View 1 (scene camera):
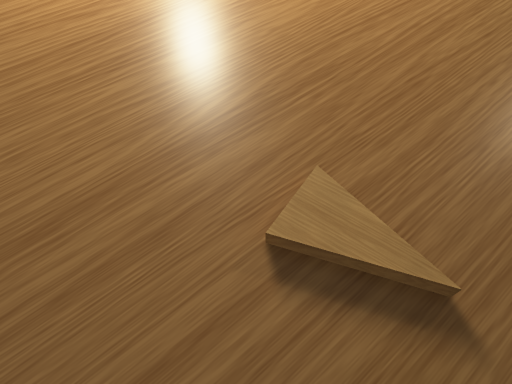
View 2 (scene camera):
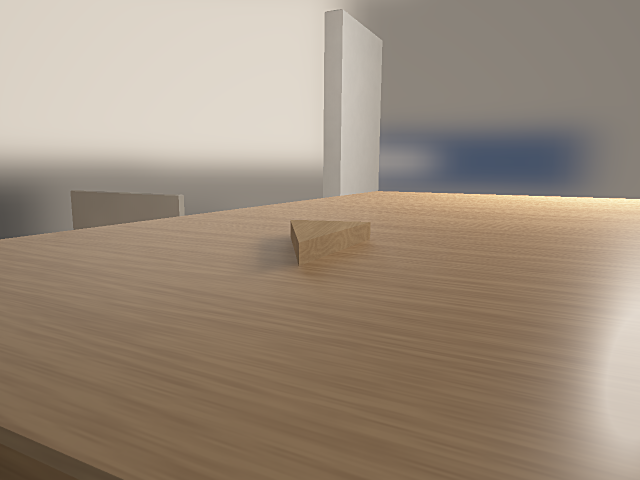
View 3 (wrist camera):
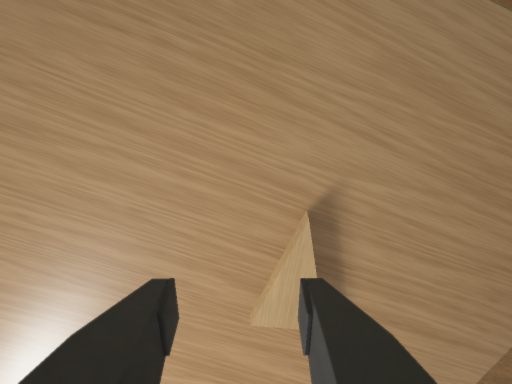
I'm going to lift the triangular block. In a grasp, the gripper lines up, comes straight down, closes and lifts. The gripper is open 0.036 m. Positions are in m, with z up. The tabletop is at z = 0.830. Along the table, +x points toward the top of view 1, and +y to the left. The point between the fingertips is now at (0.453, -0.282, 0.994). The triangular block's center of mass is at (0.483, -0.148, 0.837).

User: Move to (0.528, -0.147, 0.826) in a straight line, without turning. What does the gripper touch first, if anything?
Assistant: The triangular block
